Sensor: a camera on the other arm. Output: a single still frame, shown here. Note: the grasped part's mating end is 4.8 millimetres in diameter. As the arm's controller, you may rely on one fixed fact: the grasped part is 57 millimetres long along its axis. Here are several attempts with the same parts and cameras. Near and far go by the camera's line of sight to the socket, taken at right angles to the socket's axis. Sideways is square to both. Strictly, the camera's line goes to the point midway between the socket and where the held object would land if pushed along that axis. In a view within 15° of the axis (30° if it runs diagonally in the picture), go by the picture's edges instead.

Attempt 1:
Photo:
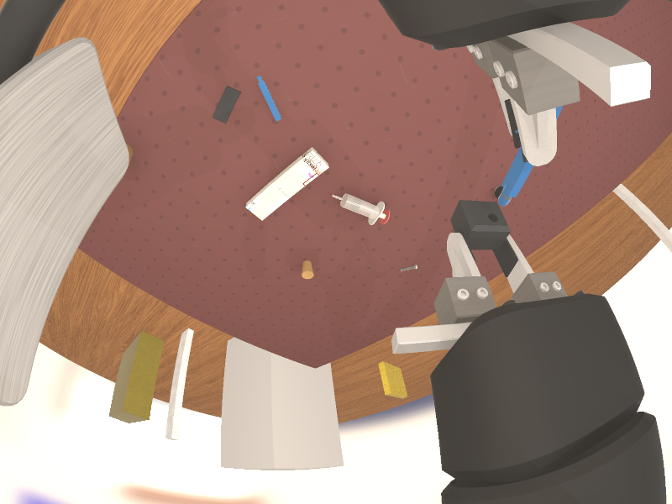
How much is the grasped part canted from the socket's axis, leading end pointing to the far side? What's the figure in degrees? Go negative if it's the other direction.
0
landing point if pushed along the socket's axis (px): (493,217)
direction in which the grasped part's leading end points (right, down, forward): [0.02, 0.56, 0.83]

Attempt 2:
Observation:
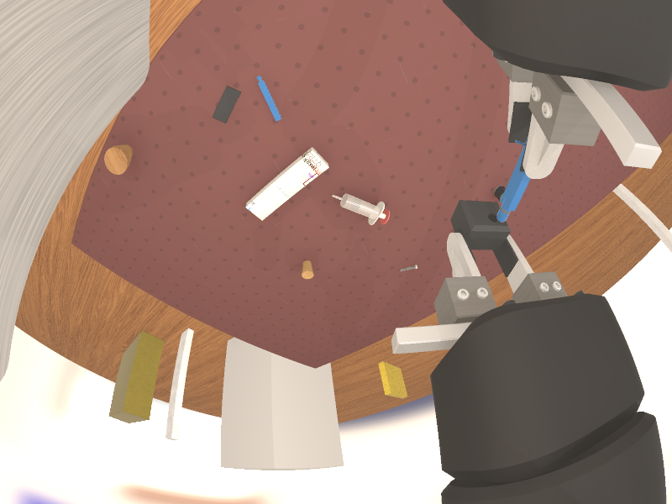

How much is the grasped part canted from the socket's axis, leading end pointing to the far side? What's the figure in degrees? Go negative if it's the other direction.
-18
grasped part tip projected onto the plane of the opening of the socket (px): (498,223)
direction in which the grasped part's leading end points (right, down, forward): [-0.15, 0.76, 0.64]

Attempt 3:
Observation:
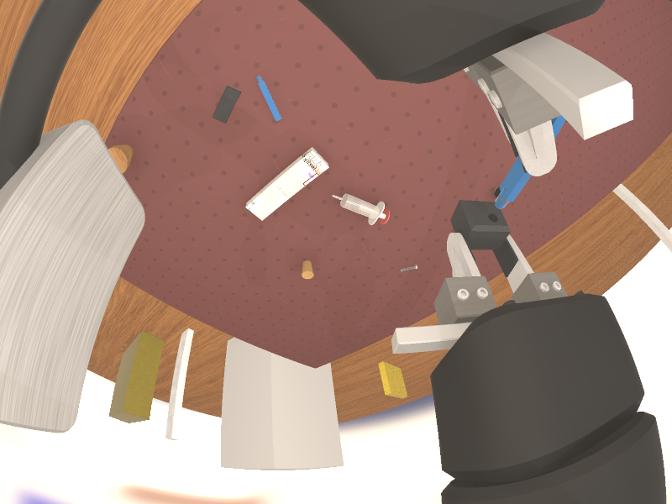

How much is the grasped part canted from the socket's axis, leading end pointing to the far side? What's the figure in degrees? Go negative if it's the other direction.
+4
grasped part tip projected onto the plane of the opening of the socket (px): (490,219)
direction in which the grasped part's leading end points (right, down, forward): [0.02, 0.48, 0.88]

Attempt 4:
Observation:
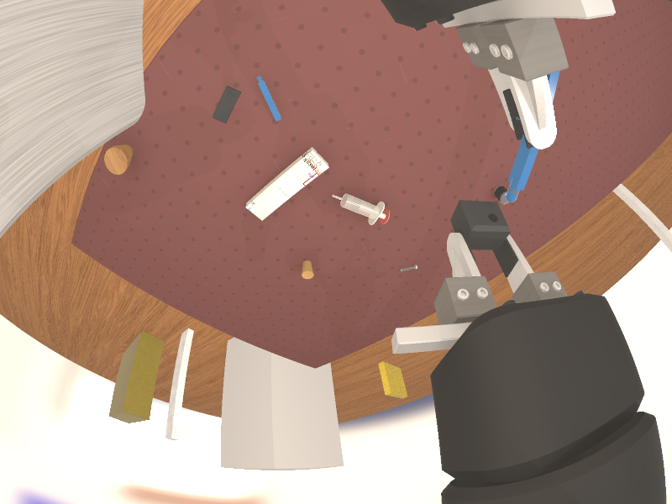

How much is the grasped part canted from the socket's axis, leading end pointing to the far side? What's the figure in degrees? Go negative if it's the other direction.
-10
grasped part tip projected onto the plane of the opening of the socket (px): (498,218)
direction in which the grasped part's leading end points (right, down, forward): [-0.01, 0.72, 0.69]

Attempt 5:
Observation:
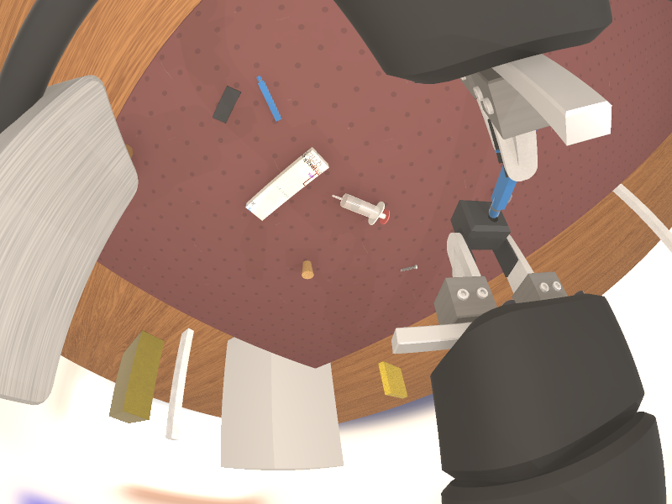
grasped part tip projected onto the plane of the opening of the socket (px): (492,215)
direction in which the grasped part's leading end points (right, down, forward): [0.13, 0.56, 0.82]

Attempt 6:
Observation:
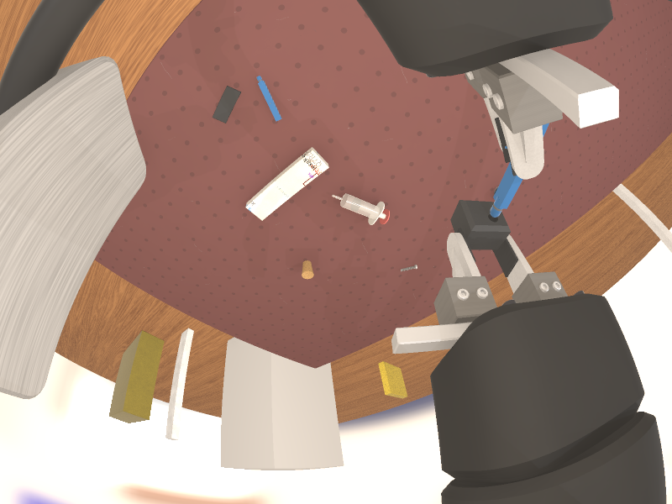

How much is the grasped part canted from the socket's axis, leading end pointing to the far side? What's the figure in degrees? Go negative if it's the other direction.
-2
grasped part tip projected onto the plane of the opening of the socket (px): (492,215)
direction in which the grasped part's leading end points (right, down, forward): [0.01, 0.59, 0.80]

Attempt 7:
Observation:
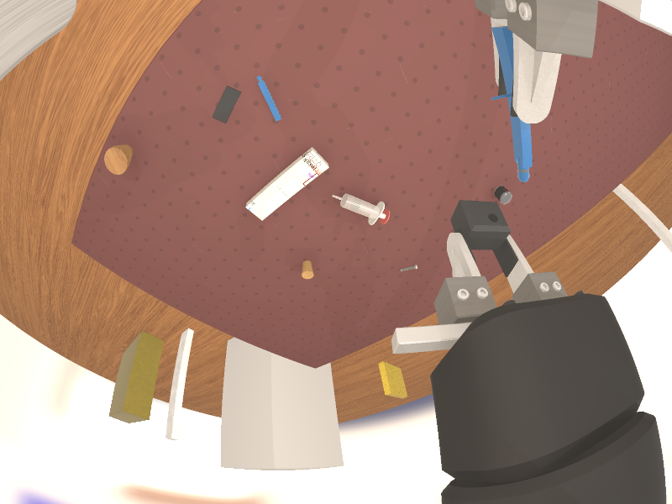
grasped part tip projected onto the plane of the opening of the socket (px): (499,220)
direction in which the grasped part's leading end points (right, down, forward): [0.41, 0.67, 0.62]
